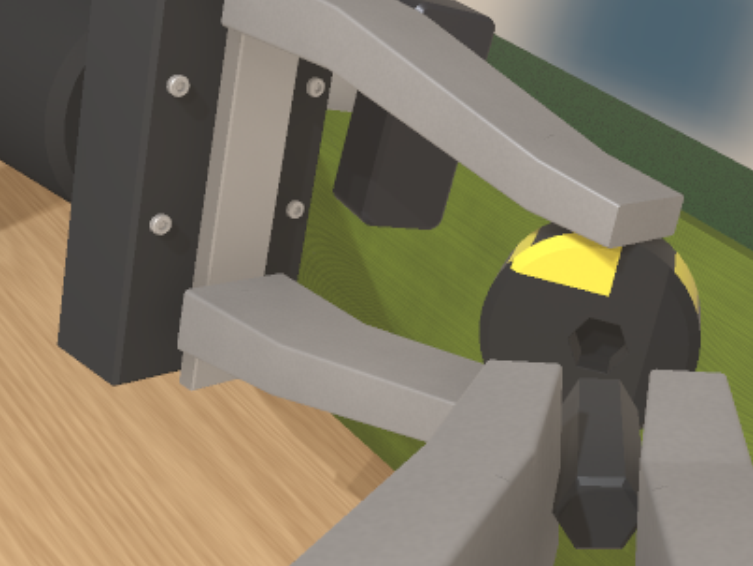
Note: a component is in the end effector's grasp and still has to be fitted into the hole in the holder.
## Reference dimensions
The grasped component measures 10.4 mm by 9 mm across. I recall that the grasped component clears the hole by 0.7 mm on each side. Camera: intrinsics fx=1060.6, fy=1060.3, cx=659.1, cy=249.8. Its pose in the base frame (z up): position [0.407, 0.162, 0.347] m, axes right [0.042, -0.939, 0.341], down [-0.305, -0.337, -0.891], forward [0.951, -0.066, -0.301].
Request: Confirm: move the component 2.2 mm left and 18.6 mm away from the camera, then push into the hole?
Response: No. Tilt the component's back end 6° left, pivoting on its tip. Turn it 12° clockwise, as seen from its back end. Then make that move, and push it straight in.

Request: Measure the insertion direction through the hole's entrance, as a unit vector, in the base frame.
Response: [1.00, 0.00, -0.02]

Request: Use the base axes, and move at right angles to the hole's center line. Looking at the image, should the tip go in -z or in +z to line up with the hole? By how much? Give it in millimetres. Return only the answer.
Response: -z, 18.8 mm

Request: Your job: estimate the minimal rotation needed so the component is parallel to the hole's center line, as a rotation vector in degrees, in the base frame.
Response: [0, -1, -6]

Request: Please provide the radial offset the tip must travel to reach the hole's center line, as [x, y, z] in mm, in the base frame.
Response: [-0.3, -0.1, -18.8]
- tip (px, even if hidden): (598, 407)
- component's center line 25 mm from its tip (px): (600, 511)
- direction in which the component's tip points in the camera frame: [-0.06, -0.31, 0.95]
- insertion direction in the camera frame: [0.04, -0.29, 0.96]
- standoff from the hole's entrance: 64.9 mm
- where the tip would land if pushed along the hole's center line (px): (629, 260)
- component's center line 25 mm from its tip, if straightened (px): (577, 506)
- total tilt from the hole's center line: 6°
